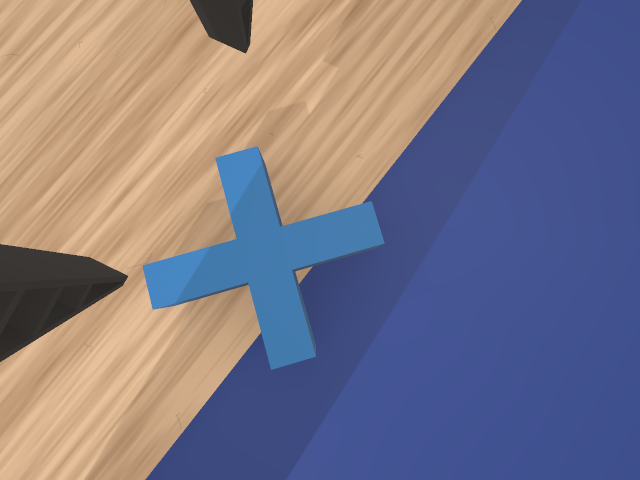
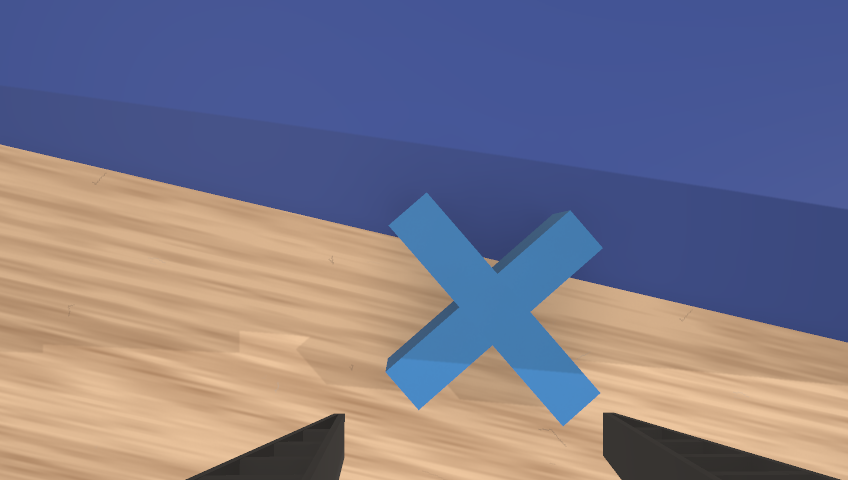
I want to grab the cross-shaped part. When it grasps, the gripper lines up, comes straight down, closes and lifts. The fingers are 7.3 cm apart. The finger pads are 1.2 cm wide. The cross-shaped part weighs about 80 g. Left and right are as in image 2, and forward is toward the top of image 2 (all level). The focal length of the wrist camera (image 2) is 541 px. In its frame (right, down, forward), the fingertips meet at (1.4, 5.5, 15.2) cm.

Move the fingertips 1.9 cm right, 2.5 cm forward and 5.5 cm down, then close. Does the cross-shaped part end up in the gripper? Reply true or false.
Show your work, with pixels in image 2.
Open fingertips: (410, 318) and (599, 319)
Their height above the table: 2.7 cm
Way in: clear.
Between the pads: nothing. They close 0.2 cm short of it.
Answer: false
